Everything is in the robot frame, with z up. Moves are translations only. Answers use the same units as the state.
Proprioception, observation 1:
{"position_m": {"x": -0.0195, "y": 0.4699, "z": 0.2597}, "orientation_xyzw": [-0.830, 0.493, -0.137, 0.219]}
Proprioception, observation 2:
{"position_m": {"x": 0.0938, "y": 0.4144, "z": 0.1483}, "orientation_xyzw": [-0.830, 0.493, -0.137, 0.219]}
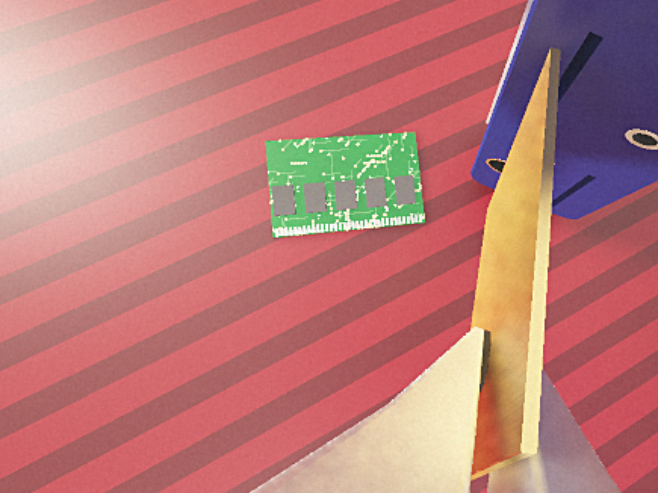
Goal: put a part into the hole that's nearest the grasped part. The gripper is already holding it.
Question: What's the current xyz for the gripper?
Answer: {"x": 0.0938, "y": 0.4144, "z": 0.1483}
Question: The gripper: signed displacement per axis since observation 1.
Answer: {"x": 0.1133, "y": -0.0555, "z": -0.1114}
